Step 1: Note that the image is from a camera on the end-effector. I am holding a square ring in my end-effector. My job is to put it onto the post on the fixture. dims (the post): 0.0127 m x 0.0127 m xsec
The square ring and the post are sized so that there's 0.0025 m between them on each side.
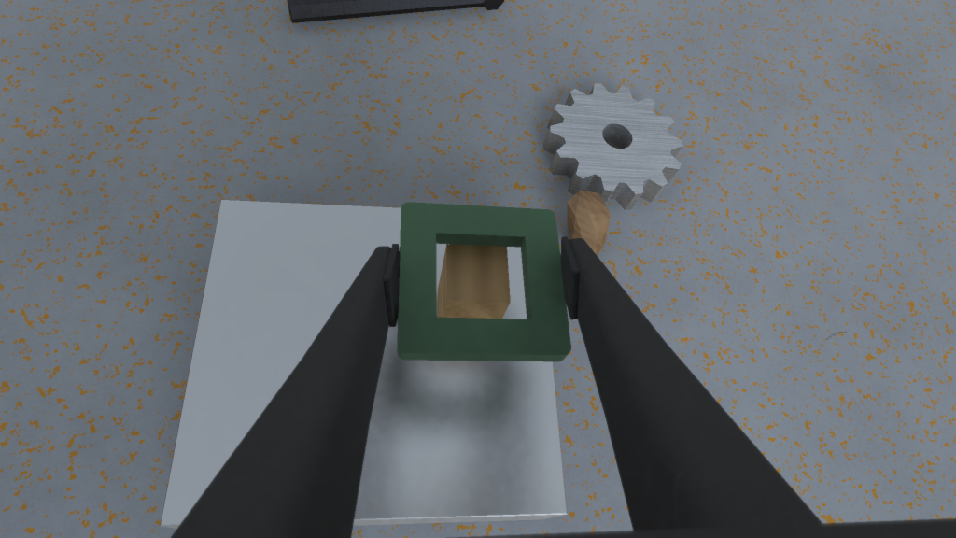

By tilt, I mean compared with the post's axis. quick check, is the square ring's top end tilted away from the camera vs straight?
yes
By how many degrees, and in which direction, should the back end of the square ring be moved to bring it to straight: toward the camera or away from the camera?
2°, toward the camera
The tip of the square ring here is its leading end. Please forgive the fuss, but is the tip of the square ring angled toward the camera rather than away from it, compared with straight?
Yes
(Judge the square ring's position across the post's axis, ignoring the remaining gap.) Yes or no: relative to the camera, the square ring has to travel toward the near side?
No
